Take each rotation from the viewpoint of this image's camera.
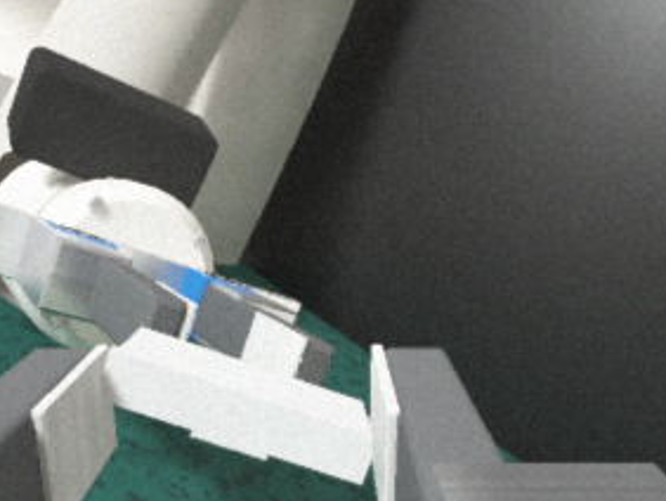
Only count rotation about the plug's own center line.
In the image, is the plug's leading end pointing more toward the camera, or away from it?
Away
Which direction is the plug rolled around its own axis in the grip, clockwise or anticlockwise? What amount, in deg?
Clockwise, 20°
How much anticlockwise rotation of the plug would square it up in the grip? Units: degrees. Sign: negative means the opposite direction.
20
